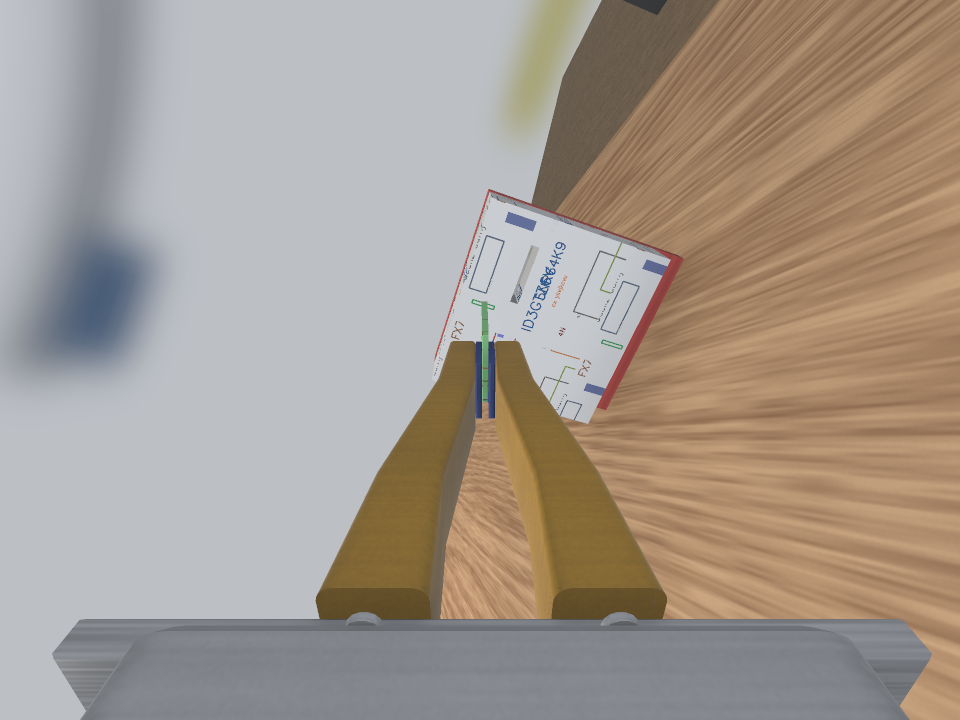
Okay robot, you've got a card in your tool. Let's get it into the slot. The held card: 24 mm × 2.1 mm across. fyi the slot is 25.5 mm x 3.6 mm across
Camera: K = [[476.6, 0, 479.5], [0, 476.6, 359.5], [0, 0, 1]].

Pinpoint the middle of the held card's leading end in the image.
(484, 331)

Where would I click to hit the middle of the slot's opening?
(524, 275)

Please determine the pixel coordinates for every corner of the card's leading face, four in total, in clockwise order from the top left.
(481, 301), (487, 301), (486, 360), (481, 360)

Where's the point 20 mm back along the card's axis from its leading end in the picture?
(484, 354)

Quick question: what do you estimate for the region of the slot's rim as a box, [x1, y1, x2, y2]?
[510, 245, 539, 304]

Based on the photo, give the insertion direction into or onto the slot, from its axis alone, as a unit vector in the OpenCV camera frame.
[-0.02, -0.43, 0.90]

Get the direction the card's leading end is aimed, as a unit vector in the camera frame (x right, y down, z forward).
[0.00, -0.44, 0.90]

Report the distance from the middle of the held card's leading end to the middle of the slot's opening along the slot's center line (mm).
28.2

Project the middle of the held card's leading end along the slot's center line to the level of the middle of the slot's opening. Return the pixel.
(482, 307)

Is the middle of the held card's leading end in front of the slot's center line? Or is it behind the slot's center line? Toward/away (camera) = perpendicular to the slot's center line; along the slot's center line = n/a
Behind

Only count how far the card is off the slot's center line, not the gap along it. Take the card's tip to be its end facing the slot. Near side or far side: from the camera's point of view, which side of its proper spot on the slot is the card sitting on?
Far side

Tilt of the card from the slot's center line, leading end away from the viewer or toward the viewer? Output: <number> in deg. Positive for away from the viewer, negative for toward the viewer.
-0.1

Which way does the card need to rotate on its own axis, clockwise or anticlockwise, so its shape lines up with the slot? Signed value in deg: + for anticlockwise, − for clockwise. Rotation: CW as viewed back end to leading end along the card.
-18.4

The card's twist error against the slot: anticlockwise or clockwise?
The twist error is anticlockwise.

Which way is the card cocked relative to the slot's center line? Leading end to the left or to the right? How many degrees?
1.4 degrees right
